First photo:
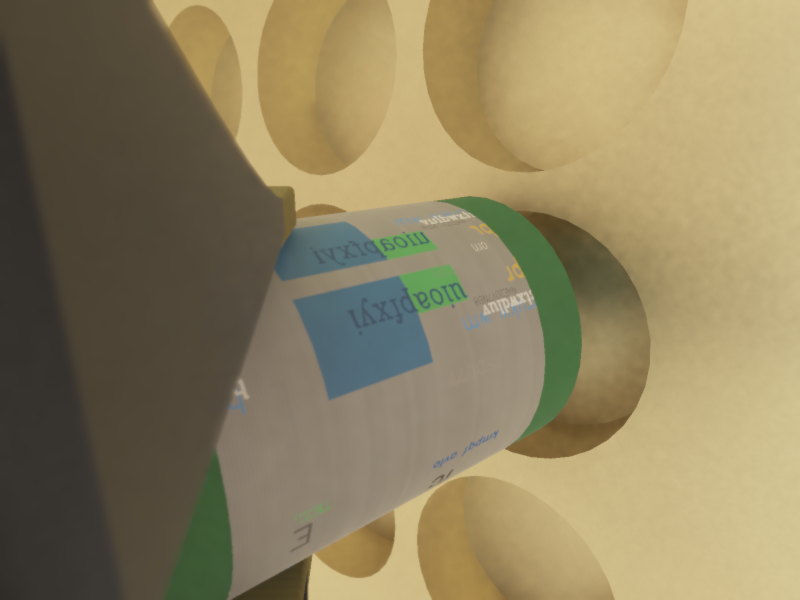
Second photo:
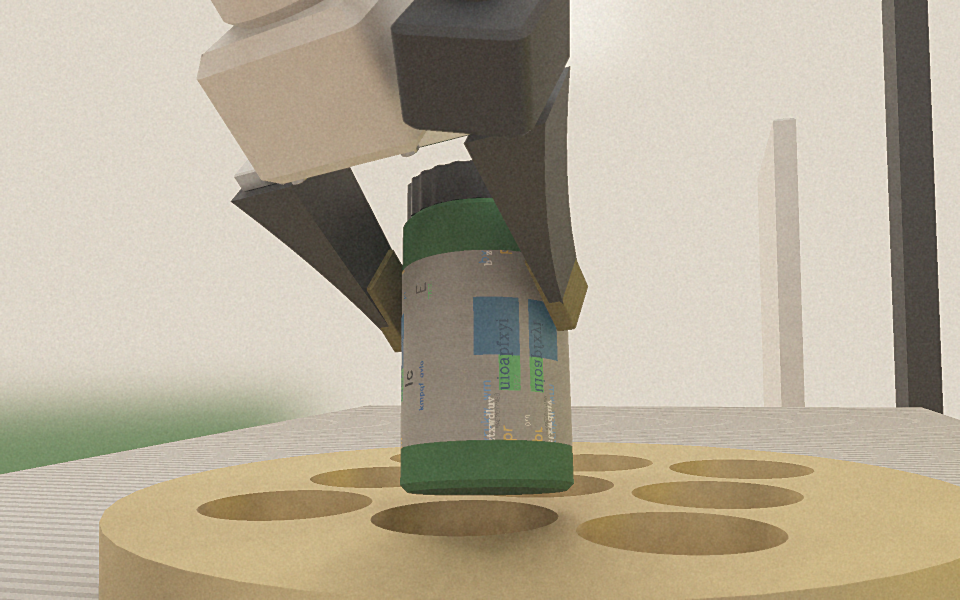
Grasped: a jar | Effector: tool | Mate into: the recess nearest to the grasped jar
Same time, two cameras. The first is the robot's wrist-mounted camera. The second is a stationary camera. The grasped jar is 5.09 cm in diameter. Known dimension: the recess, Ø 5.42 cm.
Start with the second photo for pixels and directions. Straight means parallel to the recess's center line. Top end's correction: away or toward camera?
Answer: toward
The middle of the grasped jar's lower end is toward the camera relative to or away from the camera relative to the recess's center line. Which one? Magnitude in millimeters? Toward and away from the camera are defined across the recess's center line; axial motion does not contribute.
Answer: Away, 2.9 mm
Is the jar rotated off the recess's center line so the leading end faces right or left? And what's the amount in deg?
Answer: 0 degrees
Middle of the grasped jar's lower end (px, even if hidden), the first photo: (481, 316)
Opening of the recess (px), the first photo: (518, 337)
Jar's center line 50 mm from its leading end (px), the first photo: (263, 387)
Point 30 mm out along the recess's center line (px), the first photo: (435, 372)
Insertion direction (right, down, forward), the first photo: [0.65, -0.16, 0.75]
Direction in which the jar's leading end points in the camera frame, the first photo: [0.78, -0.21, 0.59]
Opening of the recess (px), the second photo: (464, 516)
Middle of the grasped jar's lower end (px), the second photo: (487, 491)
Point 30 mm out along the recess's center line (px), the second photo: (463, 412)
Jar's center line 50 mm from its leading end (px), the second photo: (484, 325)
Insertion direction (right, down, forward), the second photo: [0.01, 1.00, -0.05]
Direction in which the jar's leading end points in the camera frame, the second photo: [0.01, 0.97, -0.26]
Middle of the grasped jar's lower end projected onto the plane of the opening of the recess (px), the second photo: (487, 514)
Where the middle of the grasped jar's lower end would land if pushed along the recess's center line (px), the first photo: (497, 311)
